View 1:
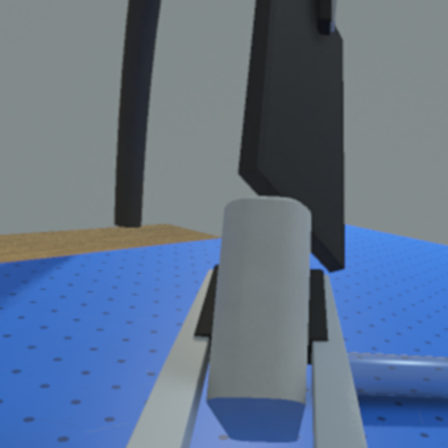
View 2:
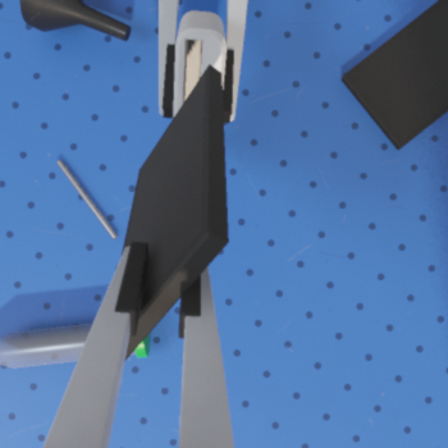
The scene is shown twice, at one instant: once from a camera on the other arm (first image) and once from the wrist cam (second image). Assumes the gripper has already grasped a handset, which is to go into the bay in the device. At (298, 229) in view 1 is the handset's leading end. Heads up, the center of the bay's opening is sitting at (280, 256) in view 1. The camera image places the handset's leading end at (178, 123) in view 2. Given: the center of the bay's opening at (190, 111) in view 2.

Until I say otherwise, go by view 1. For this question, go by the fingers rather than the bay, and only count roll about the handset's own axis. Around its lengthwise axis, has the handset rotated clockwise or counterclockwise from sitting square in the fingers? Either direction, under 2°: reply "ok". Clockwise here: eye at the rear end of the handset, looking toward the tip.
Clockwise
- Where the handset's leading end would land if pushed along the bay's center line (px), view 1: (297, 260)
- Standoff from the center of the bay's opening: 12.4 mm
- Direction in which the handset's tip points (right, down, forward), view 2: [-0.02, -0.67, 0.74]
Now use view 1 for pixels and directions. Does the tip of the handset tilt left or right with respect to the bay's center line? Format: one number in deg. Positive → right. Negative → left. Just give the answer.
0.0
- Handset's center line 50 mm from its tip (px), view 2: (172, 171)
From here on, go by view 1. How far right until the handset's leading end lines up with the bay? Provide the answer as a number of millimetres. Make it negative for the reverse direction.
-5.9
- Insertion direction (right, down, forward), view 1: [-0.03, 0.93, -0.35]
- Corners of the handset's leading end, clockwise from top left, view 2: (209, 65), (219, 72), (150, 173), (141, 168)
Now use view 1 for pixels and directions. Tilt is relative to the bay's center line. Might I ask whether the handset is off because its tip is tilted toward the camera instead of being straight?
Yes
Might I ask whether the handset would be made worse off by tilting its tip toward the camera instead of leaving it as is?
Yes
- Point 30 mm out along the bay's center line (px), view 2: (189, 130)
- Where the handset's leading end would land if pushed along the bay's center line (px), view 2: (179, 116)
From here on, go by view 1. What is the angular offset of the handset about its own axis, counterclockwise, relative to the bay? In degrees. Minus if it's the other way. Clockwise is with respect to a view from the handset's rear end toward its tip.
-30.2
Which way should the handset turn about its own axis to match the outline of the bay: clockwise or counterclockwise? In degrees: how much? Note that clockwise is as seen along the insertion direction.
Counterclockwise, 30.2°
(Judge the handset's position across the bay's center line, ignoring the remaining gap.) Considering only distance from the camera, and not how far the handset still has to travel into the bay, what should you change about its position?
Move it closer to the camera
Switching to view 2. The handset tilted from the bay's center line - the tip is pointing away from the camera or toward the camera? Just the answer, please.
Toward
